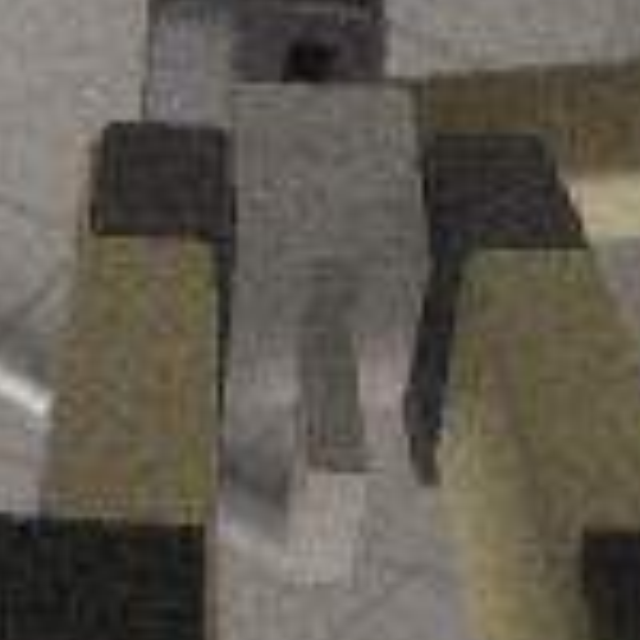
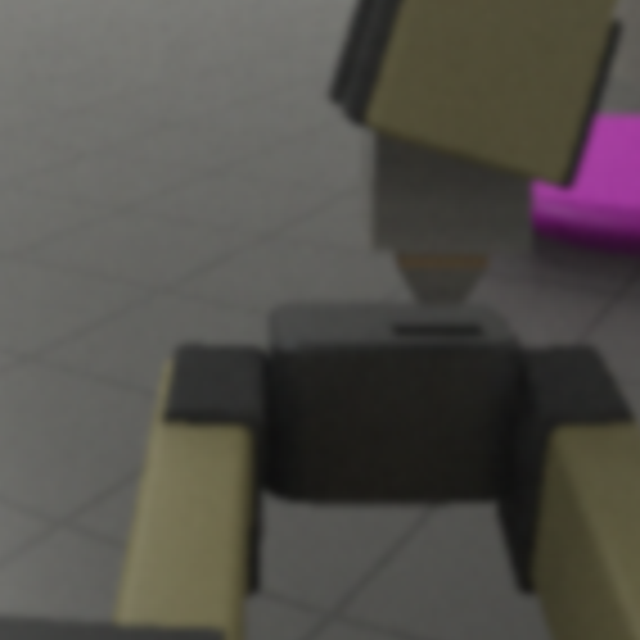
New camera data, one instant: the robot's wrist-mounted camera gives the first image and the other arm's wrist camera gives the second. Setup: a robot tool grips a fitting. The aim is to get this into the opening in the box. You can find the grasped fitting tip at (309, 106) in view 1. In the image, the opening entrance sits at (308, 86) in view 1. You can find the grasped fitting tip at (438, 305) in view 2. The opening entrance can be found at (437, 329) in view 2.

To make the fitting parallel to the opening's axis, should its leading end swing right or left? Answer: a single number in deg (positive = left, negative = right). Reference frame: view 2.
0
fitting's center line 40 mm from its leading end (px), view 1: (328, 508)
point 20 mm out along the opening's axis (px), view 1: (315, 261)
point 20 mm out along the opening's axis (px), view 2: (444, 124)
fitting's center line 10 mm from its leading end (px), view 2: (442, 203)
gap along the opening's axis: 2.5 mm
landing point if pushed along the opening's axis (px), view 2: (437, 329)
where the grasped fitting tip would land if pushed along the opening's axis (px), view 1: (309, 86)
